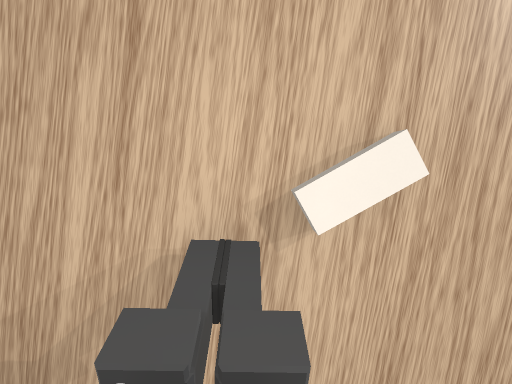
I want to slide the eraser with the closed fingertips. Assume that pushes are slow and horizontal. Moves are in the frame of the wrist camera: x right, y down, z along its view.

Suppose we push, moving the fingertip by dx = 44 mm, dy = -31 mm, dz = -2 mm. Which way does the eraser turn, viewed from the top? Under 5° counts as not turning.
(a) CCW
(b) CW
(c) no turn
b
